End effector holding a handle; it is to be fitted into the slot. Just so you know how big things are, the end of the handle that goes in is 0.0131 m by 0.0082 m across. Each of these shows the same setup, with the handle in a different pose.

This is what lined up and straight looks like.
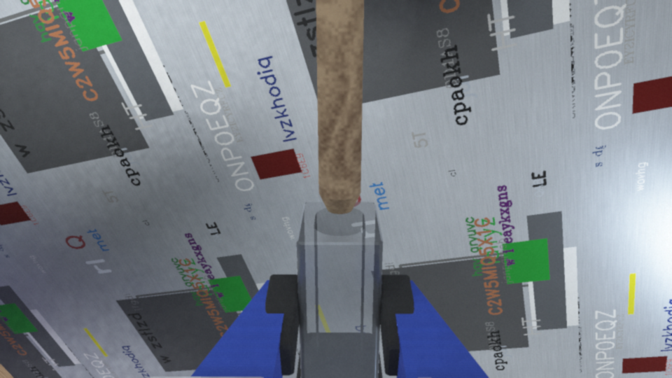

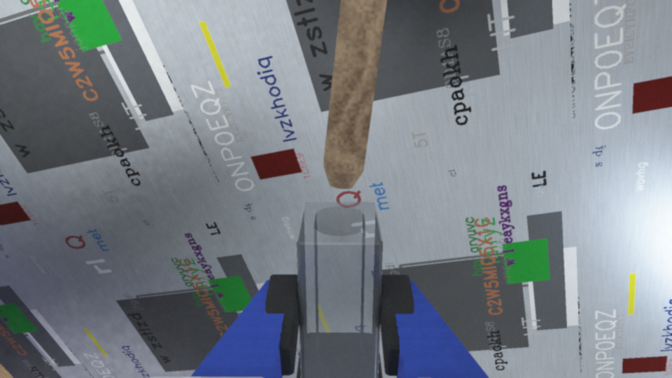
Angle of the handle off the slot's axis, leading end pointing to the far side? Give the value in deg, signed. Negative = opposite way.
-2

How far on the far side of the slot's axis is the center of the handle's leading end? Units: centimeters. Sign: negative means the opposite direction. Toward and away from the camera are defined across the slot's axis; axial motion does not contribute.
0.45

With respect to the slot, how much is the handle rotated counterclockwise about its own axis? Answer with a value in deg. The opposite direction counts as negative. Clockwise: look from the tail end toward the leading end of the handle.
2

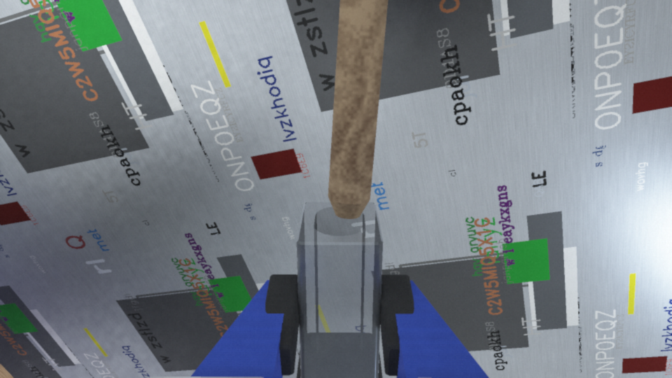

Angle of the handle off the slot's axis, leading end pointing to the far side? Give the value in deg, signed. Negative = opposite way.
-2

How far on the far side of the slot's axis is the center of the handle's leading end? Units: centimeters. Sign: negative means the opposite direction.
-0.10

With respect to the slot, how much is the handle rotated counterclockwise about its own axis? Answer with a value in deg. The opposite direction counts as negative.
-2
